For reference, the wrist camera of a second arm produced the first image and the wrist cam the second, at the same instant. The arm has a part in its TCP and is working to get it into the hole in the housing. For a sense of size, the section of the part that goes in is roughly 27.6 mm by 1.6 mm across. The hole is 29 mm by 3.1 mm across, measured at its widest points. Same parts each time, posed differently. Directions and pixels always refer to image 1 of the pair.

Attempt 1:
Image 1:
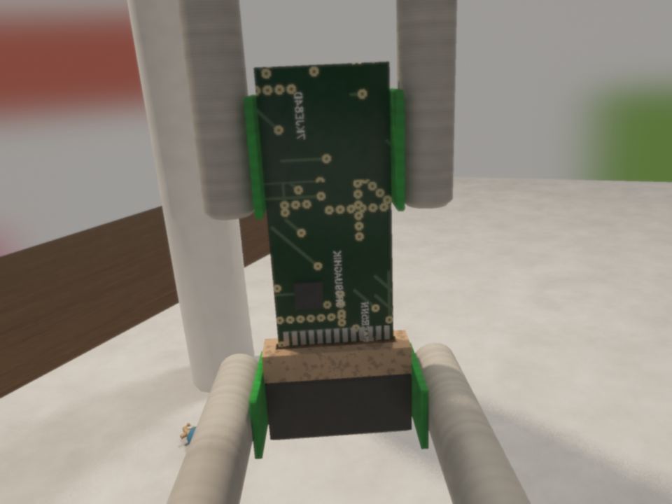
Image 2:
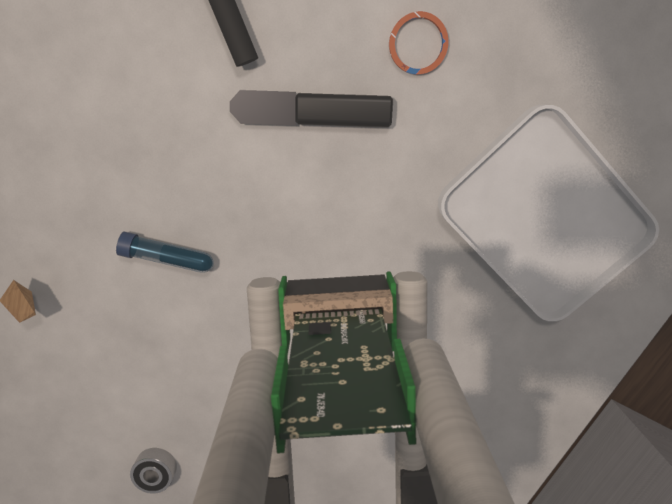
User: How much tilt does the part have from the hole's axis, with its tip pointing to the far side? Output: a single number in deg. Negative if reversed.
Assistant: 0
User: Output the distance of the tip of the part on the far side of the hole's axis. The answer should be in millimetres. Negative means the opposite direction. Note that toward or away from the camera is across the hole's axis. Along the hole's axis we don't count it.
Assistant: 0.0
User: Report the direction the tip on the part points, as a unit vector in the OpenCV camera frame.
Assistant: [0.04, 0.95, 0.31]

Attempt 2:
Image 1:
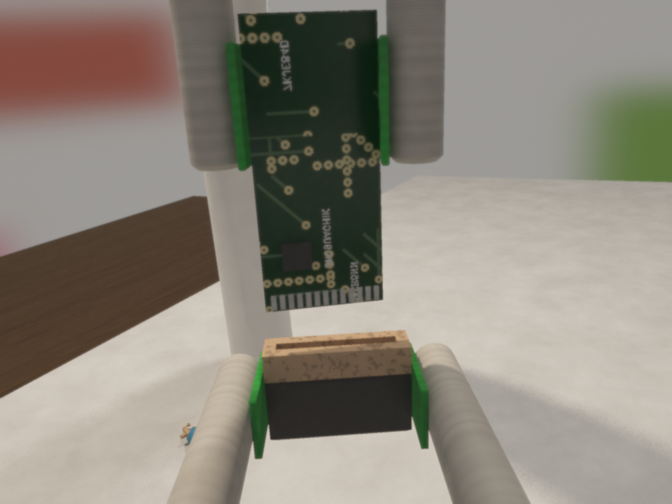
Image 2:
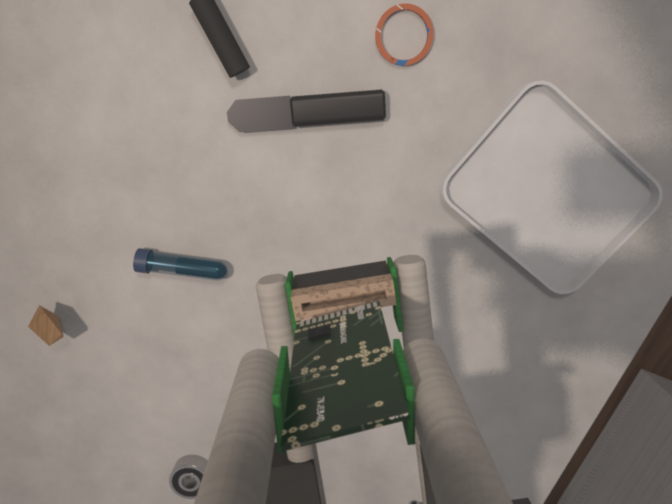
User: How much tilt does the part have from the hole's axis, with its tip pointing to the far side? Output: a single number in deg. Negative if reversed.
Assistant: 0
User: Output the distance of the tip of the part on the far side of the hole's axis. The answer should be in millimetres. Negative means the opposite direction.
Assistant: -0.1
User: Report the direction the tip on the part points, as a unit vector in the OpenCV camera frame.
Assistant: [0.04, 0.95, 0.31]

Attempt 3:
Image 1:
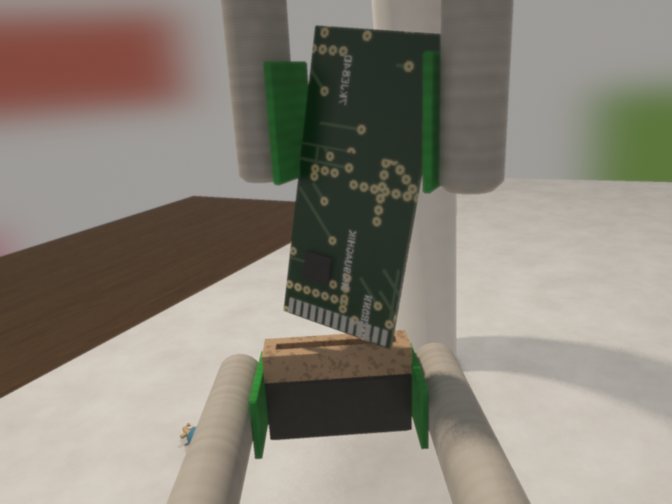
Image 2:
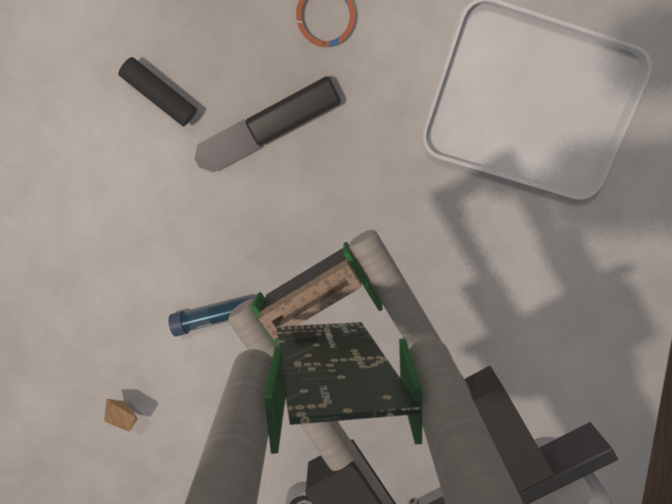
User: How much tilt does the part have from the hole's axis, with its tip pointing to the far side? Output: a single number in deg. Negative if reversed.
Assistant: -2
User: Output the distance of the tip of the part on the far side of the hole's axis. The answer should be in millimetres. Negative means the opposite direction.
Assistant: -6.2
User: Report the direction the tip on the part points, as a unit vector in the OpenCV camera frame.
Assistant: [-0.13, 0.95, 0.27]
